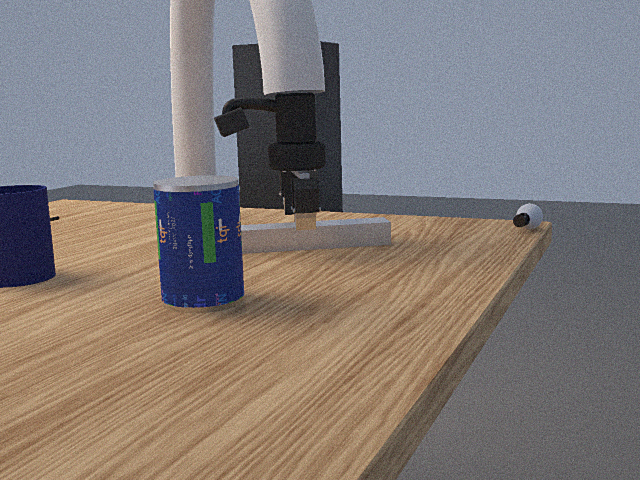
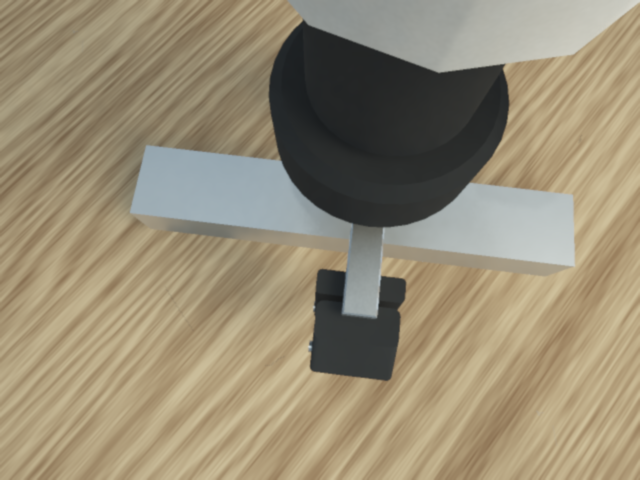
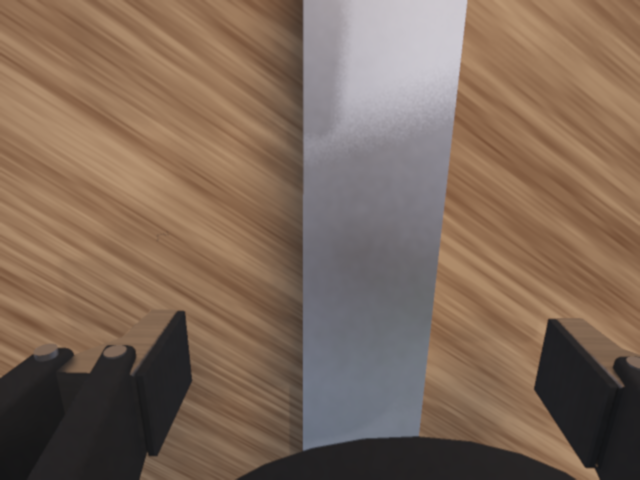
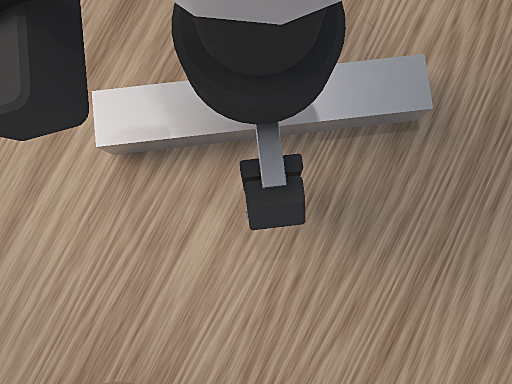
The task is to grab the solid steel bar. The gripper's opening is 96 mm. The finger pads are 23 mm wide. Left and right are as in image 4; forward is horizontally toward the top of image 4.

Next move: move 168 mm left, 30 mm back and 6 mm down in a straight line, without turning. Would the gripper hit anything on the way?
No
